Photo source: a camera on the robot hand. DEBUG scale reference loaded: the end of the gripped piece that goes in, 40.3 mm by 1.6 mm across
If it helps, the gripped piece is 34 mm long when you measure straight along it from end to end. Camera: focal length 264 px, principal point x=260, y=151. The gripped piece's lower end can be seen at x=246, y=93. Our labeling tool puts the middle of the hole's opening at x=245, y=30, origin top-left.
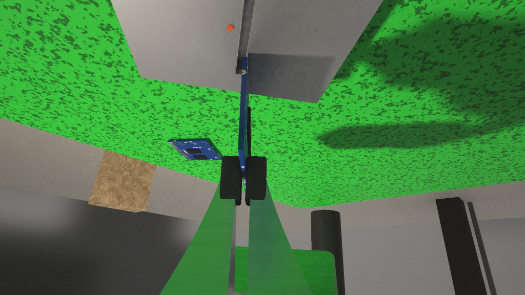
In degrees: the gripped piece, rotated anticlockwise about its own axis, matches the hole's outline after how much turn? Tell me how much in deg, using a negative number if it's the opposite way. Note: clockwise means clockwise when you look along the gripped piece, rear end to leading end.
-8
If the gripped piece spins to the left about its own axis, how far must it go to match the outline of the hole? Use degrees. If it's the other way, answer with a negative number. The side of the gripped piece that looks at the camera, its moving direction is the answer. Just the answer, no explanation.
-8
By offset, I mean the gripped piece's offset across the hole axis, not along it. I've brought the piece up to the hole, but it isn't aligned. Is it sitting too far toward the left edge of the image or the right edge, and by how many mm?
The right edge, 2.6 mm
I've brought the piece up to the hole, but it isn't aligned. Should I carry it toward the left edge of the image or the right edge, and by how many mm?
The left edge, 2.6 mm
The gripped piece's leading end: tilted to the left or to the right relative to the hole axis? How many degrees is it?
3° left
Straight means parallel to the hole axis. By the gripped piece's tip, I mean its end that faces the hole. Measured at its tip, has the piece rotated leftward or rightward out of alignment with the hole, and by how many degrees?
Leftward, 3°
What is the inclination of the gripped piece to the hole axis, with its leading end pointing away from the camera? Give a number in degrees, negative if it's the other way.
0
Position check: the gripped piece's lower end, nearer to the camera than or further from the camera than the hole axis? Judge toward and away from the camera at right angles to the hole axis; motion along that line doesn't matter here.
Further
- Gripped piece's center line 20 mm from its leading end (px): x=245, y=138
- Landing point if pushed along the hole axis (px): x=247, y=90
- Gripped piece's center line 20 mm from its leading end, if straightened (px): x=242, y=137
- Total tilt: 3°
